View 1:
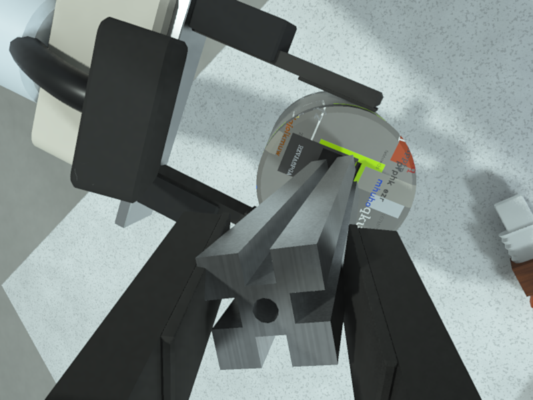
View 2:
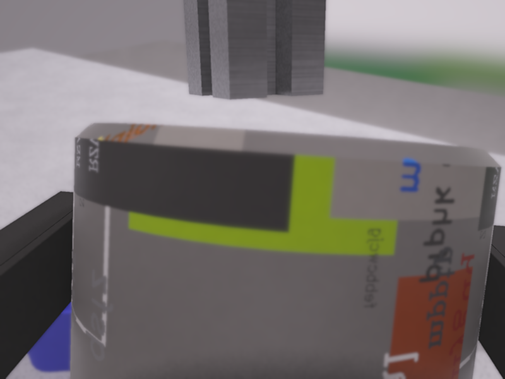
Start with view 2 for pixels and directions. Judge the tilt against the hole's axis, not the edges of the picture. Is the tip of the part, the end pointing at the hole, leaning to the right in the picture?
Yes

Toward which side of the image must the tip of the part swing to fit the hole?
Left

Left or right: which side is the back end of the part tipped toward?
Left

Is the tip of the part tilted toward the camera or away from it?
away

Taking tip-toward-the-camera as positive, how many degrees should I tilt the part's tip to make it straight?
10 degrees
